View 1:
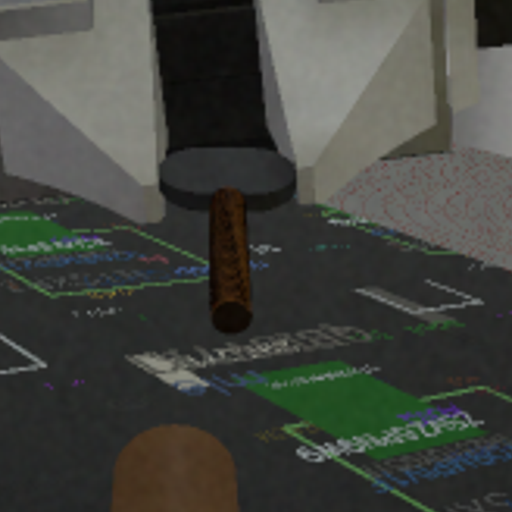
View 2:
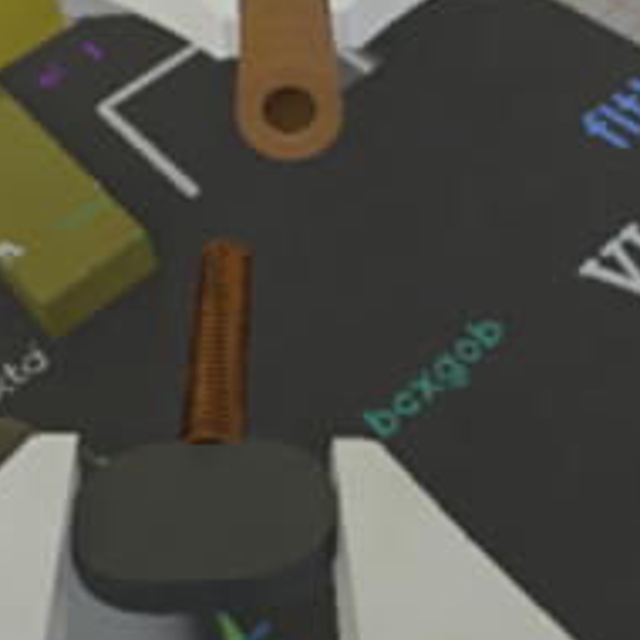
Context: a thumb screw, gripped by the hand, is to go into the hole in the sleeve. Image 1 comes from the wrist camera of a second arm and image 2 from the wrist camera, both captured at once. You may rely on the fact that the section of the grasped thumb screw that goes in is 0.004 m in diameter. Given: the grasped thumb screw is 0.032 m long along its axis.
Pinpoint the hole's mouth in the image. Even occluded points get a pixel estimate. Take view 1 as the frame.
(174, 476)

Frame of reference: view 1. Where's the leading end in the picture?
(231, 317)

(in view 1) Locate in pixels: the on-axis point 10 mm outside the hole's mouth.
(174, 399)

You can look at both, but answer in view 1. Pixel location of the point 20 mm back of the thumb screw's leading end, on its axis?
(228, 208)

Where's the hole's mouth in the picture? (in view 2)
(289, 112)

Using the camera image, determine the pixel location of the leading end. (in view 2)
(226, 261)

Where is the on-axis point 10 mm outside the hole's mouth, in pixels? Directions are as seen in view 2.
(292, 174)

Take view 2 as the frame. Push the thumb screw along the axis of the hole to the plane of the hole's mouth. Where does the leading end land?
(231, 112)

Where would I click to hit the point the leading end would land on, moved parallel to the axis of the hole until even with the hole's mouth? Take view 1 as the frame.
(242, 472)

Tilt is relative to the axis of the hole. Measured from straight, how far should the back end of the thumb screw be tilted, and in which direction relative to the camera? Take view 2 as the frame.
3°, away from the camera

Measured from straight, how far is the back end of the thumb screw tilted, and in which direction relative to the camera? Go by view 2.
3°, toward the camera

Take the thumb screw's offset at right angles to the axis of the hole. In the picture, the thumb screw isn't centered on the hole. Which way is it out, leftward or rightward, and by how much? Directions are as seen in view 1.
Rightward, 5.2 mm

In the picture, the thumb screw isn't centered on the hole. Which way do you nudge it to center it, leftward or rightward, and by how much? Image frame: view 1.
Leftward, 5.2 mm

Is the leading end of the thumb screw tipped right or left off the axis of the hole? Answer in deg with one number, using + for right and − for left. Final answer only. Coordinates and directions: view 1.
-1

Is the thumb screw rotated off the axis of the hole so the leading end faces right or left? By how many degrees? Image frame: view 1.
1° left
